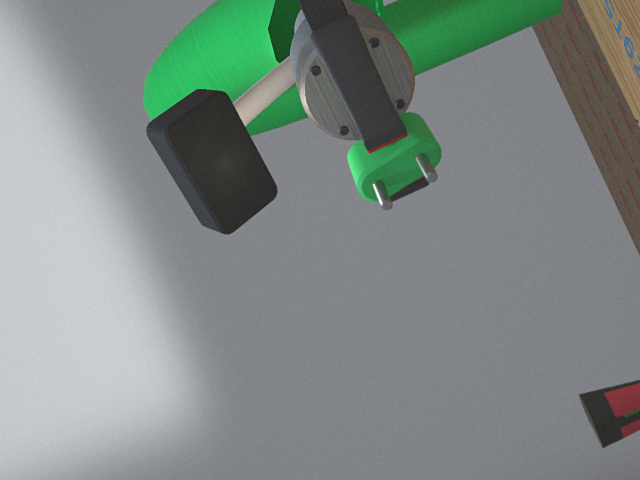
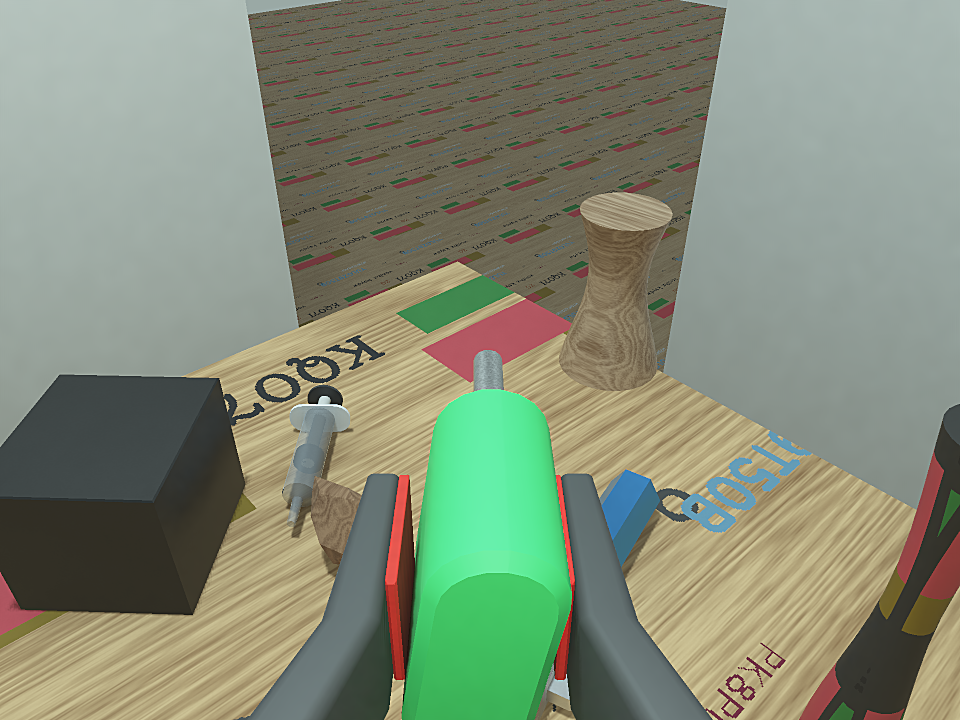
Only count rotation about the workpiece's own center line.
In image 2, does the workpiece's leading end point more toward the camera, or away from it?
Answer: Away
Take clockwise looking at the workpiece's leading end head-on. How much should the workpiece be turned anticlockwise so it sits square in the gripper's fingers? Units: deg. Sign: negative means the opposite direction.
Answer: -8.8
